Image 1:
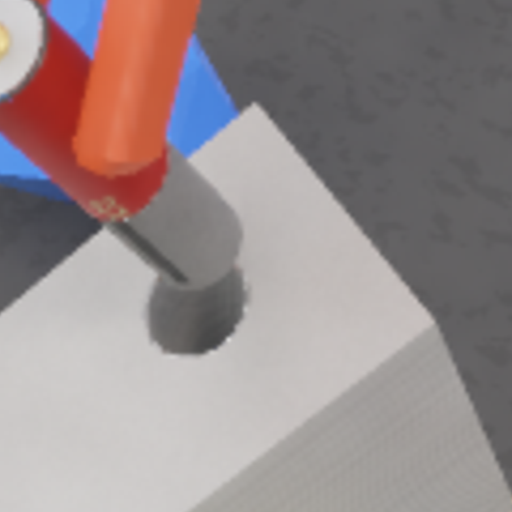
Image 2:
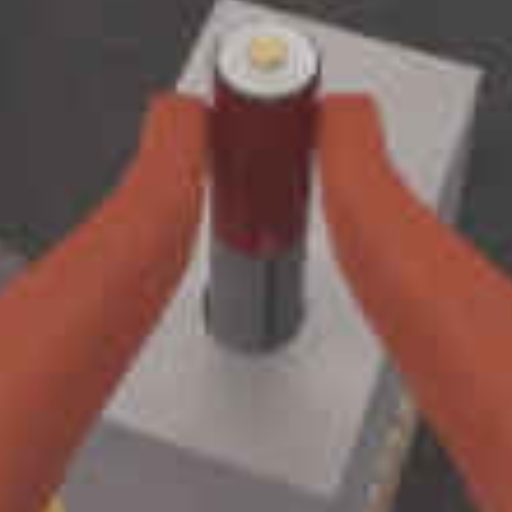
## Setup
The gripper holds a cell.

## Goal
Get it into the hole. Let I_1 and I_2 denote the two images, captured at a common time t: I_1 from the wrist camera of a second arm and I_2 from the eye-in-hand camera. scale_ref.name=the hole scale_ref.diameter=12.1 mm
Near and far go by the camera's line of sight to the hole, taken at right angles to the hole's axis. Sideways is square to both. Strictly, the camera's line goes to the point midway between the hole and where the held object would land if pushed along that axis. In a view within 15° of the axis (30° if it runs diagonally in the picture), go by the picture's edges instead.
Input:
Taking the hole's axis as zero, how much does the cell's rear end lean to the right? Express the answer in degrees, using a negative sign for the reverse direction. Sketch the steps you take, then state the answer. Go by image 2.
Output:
Tip at [255, 318]
30 mm back along its center line: [262, 151]
If it were straight, that would be at [252, 179]
The difference has a component of 11.1 px to the right
At about 10.01 px/mm, that's 11.1 / 10.01 = 1.1 mm
Its rear end leans asin(1.1 / 30) = 2° that way, so its tip points to the left
Final answer: 2
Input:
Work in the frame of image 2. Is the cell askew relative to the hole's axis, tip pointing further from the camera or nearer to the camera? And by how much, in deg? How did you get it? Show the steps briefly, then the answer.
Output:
If it were straight, the cell would be seen about 27° from end-on
It's seen about 33° from end-on
Its rear end leans 33 - 27 = 6° further from the camera, so its tip points nearer to the camera
Final answer: nearer, 6°
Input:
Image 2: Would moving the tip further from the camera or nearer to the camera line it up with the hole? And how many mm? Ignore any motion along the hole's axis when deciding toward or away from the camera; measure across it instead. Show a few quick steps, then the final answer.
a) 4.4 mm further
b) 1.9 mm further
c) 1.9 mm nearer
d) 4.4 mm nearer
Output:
Image 2: tip at [255, 318], hole at [254, 306]
Image 1: tip at [200, 245], hole at [194, 304]
Let g be the gap along the axis, d the offset away from image 2's camera, and s the offset to the right in image 2
s ≈ 0.1 mm
In image 2 it looks -1.3 mm out along the axis: 0.45 g + 0.89 d = -1.3
In image 1 it looks 4.7 mm out along the axis: 0.55 g - 0.32 d + 0.77 s = 4.7
Solving: g = 5.8 mm, d = -4.4 mm
Final answer: a
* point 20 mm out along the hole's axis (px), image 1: [132, 216]
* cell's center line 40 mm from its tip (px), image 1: [18, 69]
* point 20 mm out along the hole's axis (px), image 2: [252, 221]
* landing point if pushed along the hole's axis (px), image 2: [255, 340]
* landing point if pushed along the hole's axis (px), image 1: [216, 271]
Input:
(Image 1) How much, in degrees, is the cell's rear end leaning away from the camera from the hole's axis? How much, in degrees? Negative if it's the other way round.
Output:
-1
